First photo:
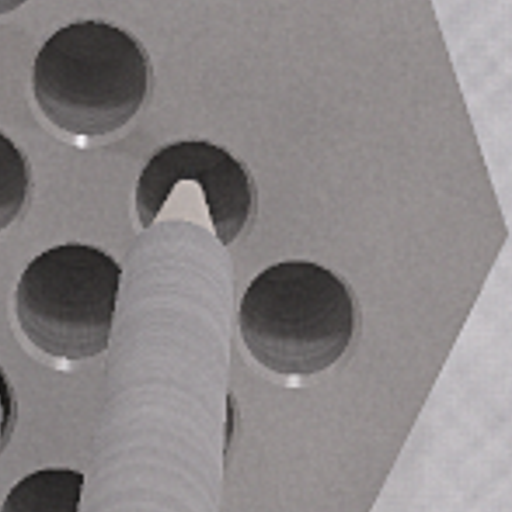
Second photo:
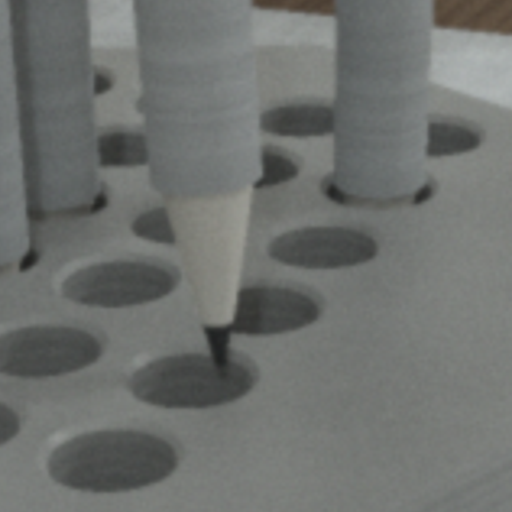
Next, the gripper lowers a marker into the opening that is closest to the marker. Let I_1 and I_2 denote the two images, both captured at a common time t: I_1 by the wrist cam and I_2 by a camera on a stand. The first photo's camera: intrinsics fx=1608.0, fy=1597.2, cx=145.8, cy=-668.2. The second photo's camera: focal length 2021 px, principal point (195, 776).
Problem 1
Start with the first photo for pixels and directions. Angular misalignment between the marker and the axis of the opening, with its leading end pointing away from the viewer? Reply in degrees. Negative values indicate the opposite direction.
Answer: -1
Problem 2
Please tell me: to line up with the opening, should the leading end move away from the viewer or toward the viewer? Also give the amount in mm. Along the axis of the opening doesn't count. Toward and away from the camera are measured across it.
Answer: 4 mm away
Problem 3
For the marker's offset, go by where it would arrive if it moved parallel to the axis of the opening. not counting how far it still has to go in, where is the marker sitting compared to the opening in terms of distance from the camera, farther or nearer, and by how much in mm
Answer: nearer, 4 mm
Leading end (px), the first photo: (190, 170)
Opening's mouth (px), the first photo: (193, 202)
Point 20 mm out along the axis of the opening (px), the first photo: (198, 294)
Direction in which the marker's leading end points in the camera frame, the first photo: [0.09, 0.00, 1.00]
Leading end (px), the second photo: (220, 365)
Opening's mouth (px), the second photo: (190, 375)
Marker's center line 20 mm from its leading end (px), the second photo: (207, 199)
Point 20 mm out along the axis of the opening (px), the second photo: (184, 213)
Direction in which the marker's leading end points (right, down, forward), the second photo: [0.08, 0.82, 0.56]
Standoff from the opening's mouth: 0 mm
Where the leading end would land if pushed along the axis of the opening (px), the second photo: (220, 366)
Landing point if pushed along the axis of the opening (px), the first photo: (190, 170)
